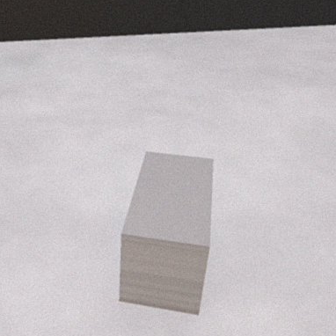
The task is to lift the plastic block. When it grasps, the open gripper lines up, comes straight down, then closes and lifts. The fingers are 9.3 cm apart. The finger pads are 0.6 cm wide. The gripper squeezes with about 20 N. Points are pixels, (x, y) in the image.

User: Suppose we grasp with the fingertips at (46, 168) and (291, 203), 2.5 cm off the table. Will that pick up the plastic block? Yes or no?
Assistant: Yes
